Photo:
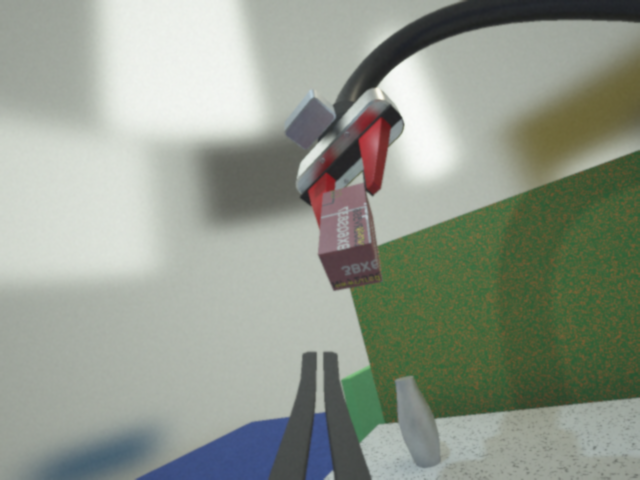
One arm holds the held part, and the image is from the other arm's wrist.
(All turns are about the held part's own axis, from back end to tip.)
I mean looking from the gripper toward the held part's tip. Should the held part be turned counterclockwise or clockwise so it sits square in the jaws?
clockwise
